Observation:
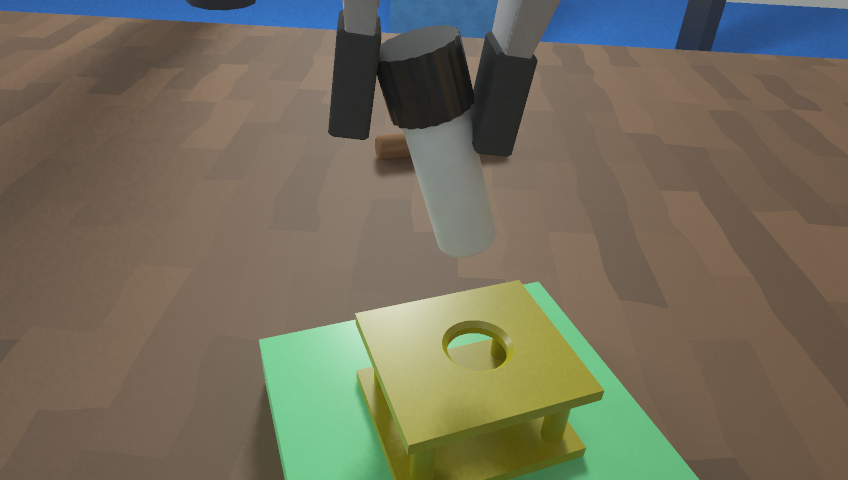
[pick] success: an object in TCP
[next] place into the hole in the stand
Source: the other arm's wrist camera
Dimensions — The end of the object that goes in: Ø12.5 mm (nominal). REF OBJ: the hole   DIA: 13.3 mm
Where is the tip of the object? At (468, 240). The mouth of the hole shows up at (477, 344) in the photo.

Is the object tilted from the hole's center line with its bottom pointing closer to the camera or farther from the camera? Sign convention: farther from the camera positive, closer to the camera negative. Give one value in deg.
3

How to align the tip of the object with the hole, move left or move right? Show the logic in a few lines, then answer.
Bottom at (468, 240), hole at (477, 344)
Gap along the axis ≈ 21.6 mm
Pushed straight in, it lands at (459, 318)
Its miss has a component of 21.1 px left
Scale that way ≈ 4.51 px/mm
Offset = 21.1 / 4.51 = 4.7 mm
=> Right

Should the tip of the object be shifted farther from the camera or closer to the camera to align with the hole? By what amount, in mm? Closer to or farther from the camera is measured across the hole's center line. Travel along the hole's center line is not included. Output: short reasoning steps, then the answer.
Bottom at (468, 240), hole at (477, 344)
Gap along the axis ≈ 21.6 mm
Pushed straight in, it lands at (459, 318)
Its miss has a component of 23.8 px farther from the camera
Scale that way ≈ 3.09 px/mm
Offset = 23.8 / 3.09 = 7.7 mm
=> Closer, 7.7 mm

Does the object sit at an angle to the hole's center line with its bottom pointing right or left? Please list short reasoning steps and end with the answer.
Bottom at (468, 240)
30 mm back along its center line: (432, 109)
If it were straight, that would be at (482, 103)
The difference has a component of 49.0 px left
At about 5.54 px/mm, that's 49.0 / 5.54 = 8.8 mm
Its top leans asin(8.8 / 30) = 17° that way, so its bottom points right
=> Right
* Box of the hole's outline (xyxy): [447, 323, 508, 367]
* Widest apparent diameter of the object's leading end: 54 px
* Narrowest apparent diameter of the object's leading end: 31 px
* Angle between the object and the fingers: 24°
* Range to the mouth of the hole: 13.4 cm
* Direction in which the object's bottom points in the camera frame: [0.25, 0.79, 0.56]
